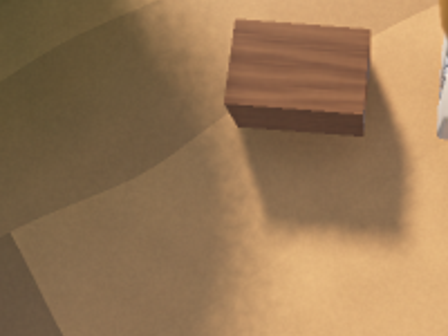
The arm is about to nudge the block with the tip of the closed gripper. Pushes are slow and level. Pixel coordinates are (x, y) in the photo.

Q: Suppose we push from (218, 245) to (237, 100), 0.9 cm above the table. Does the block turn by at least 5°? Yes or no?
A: Yes
